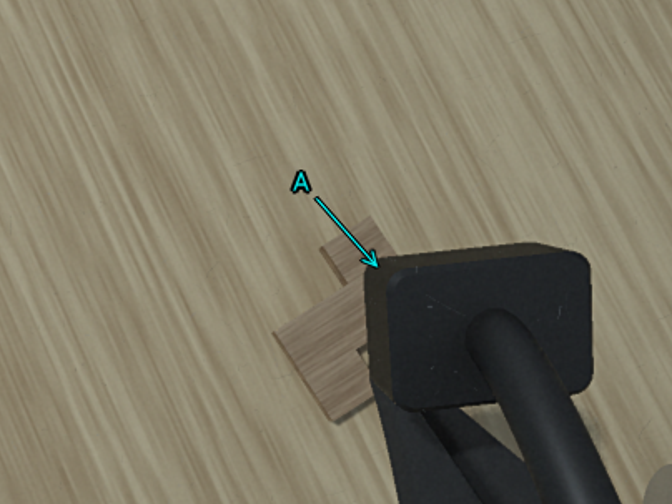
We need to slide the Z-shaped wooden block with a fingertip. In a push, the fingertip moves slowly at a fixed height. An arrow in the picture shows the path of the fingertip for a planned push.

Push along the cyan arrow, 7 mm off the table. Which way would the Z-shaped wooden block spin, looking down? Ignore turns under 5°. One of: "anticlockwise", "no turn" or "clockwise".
clockwise
